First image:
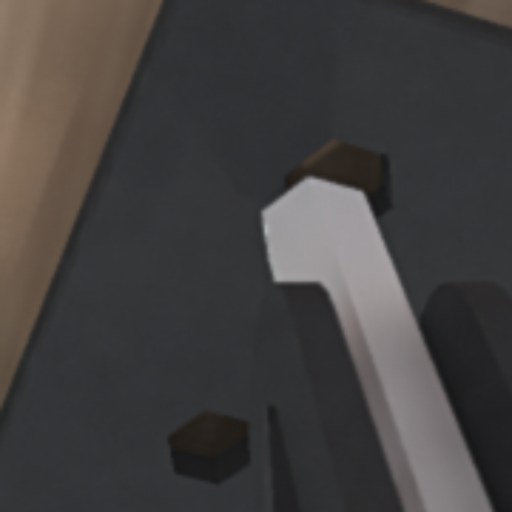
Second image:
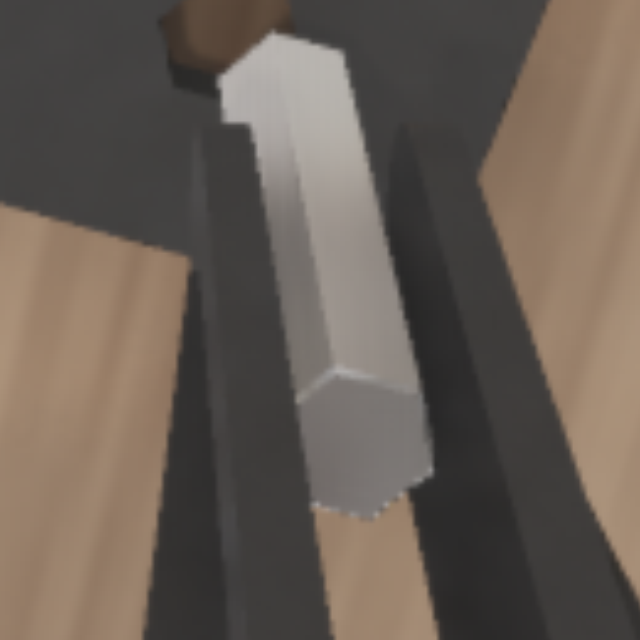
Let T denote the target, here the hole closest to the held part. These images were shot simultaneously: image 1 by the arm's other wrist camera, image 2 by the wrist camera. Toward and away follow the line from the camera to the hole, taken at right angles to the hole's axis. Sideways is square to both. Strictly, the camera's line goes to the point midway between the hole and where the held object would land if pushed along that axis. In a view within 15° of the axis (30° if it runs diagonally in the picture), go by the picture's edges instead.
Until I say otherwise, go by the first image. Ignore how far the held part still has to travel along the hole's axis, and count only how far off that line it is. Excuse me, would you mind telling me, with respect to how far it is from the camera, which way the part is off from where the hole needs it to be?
Too near the camera
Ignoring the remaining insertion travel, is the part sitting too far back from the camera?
No.
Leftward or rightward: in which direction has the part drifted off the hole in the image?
Leftward
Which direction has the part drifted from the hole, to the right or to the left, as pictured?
It has drifted to the left.
